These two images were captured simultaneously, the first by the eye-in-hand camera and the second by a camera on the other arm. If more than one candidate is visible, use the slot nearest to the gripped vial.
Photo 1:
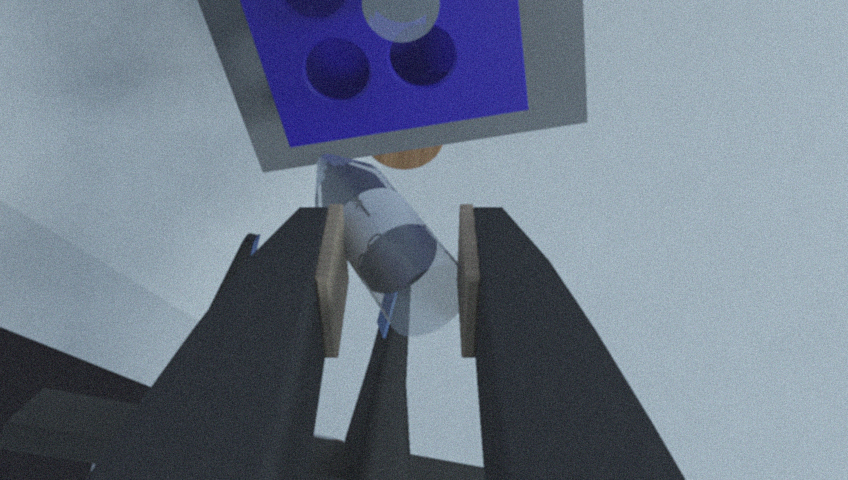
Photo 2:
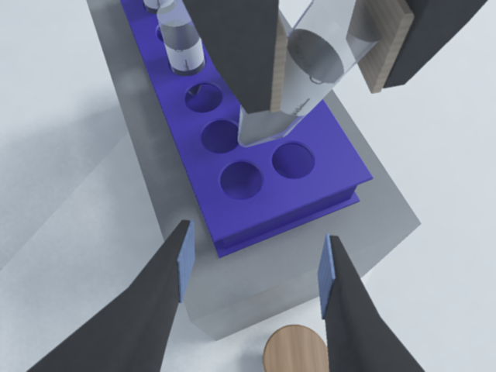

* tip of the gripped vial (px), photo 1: (325, 161)
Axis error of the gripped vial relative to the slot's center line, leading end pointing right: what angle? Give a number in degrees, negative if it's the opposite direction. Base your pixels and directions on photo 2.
-28.4
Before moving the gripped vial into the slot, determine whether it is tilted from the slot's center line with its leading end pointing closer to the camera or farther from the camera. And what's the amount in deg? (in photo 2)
closer, 1.5°
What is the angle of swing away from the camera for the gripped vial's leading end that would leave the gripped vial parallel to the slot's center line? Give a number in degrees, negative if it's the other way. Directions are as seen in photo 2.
1.5
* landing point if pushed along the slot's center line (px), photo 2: (246, 191)
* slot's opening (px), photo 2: (240, 179)
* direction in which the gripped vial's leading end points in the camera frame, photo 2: [-0.44, 0.45, 0.78]
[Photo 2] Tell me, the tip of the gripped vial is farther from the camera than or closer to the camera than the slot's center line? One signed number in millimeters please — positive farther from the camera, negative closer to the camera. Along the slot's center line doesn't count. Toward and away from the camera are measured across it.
-5.3
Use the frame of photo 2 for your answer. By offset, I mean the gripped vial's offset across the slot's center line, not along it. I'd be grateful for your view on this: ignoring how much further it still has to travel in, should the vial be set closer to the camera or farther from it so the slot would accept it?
farther
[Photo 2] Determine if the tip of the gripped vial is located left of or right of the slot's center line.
right
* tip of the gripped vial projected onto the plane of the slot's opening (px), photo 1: (342, 93)
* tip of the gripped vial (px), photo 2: (243, 141)
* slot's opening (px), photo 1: (337, 71)
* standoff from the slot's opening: 33.2 mm
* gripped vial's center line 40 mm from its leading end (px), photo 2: (332, 35)
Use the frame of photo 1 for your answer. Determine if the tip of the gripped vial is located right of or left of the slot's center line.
right
